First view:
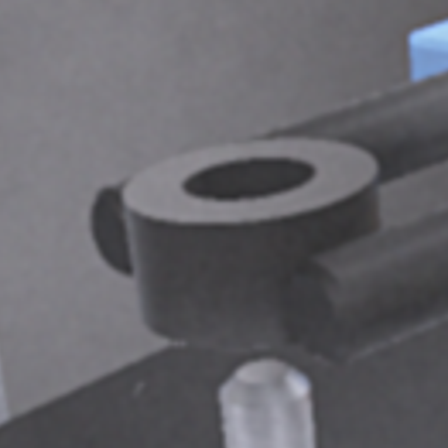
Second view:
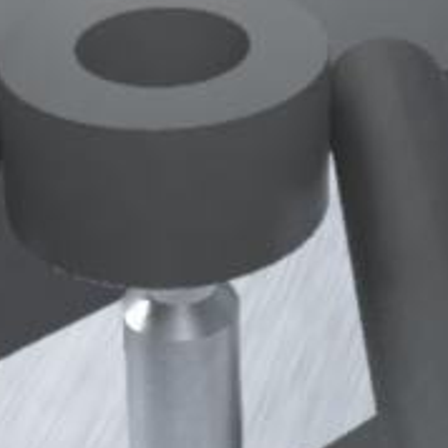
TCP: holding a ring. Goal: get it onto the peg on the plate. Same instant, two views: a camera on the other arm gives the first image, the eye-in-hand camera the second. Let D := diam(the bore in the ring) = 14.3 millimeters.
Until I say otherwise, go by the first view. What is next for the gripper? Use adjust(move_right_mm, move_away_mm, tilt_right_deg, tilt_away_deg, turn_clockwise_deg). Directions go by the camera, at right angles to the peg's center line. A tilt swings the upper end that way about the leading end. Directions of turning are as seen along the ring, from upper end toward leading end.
adjust(-0.6, 0.5, 0, 0, 0)
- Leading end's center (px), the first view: x=261, y=300
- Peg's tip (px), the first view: x=263, y=372
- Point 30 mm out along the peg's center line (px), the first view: x=236, y=106
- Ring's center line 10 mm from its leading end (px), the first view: x=252, y=212
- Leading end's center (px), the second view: x=168, y=195
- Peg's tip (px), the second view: x=180, y=283
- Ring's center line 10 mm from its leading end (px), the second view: x=163, y=87
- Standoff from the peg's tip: 8.7 mm
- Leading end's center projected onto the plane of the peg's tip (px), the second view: x=171, y=284
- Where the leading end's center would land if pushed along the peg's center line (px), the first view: x=268, y=373
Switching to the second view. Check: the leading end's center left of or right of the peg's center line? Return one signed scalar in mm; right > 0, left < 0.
-0.7
